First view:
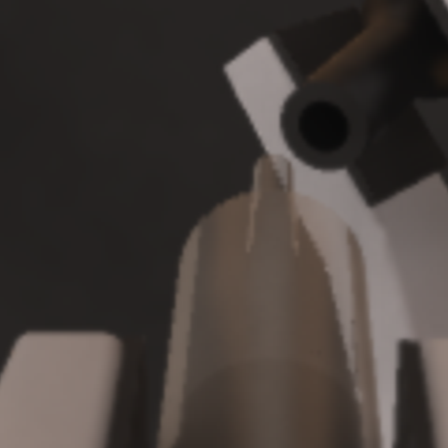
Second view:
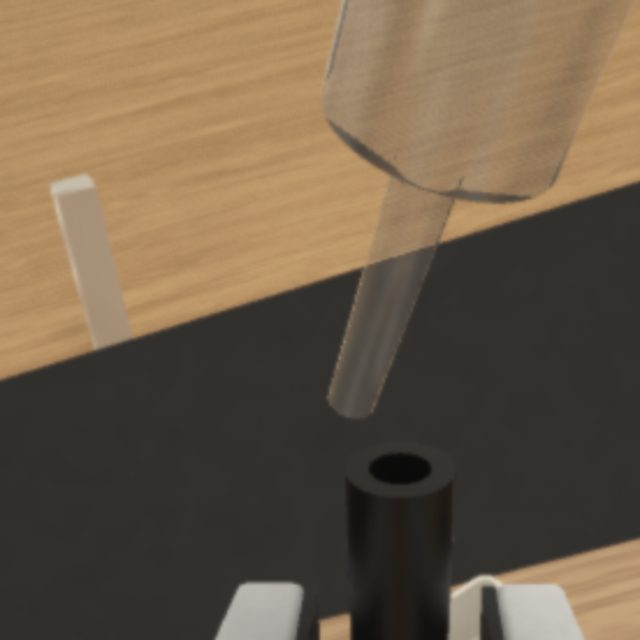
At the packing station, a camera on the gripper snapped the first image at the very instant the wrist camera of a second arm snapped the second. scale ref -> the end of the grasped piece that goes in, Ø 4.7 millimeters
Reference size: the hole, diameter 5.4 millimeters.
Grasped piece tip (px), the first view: (273, 172)
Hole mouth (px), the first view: (323, 126)
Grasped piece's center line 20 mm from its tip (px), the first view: (272, 258)
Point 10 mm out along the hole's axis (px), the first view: (287, 160)
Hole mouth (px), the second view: (400, 468)
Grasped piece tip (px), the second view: (350, 402)
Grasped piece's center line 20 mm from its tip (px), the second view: (424, 182)
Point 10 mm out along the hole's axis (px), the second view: (400, 358)
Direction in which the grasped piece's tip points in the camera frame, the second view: [-0.26, 0.61, 0.75]
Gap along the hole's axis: 6.4 mm
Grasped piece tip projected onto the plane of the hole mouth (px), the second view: (352, 471)
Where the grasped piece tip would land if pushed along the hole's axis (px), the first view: (297, 150)
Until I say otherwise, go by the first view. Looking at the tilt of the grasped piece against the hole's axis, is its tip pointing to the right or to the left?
Left
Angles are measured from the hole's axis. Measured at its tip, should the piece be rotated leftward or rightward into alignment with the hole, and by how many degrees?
Rightward, 21.4°
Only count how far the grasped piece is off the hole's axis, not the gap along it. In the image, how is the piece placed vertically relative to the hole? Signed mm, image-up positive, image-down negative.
-2.9 mm
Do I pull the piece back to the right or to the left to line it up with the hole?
right
